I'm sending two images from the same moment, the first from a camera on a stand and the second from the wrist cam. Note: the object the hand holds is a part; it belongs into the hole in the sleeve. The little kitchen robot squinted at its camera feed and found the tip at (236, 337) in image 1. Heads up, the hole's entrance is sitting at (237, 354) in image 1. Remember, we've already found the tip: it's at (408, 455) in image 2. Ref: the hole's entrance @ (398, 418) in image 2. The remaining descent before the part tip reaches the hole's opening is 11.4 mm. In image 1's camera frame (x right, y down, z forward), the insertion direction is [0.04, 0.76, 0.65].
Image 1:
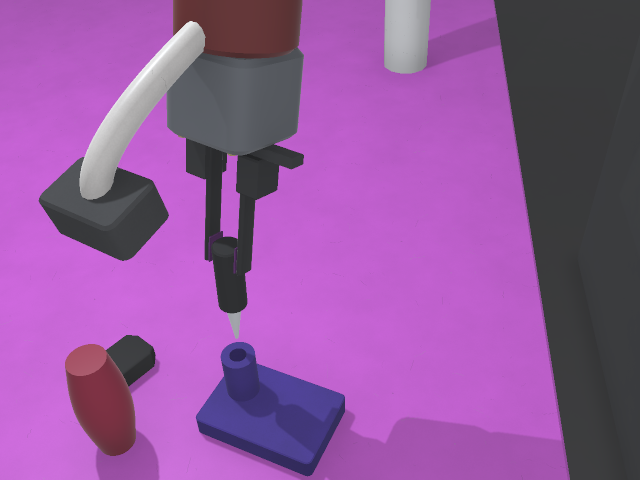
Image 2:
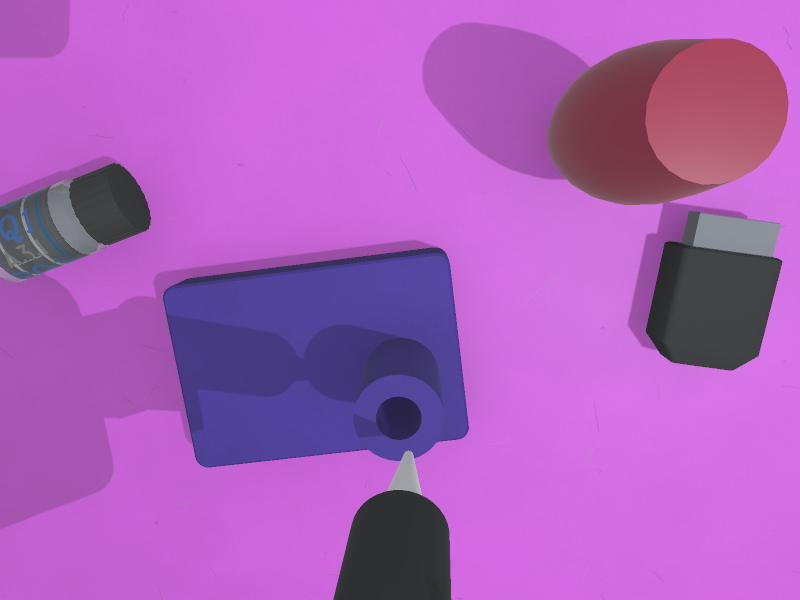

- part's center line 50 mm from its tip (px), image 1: (230, 282)
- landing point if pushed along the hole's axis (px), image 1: (238, 348)
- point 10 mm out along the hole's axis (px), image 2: (397, 434)
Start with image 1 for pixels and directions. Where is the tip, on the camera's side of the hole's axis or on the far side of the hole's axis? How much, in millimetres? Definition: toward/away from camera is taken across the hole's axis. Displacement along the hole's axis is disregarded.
far side, 4.9 mm
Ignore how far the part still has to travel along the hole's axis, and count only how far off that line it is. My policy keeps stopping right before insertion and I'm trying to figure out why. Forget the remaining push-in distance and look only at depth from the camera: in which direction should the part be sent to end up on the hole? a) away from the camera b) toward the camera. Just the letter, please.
b
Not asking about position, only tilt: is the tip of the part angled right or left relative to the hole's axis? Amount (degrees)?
left, 2°
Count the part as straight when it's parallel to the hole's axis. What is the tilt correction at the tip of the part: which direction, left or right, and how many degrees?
Right, 2°
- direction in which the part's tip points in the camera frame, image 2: [0.06, -0.21, 0.98]
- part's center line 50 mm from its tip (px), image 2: (393, 598)
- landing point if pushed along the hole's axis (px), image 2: (408, 435)
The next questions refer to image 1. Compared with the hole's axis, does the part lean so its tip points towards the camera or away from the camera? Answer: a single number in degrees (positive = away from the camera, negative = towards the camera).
1
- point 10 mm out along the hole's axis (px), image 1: (236, 344)
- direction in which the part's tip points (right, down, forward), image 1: [-0.01, 0.75, 0.66]
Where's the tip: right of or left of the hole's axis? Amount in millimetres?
right, 1.3 mm
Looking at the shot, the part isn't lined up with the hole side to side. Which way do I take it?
Left
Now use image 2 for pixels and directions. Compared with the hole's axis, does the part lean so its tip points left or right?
right
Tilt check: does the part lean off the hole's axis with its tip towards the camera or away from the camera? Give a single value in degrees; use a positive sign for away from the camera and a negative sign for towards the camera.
-1
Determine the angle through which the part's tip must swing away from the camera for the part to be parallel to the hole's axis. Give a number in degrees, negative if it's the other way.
1
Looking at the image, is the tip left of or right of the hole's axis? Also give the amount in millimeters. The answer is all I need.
right, 2.7 mm
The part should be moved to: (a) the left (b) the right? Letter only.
a
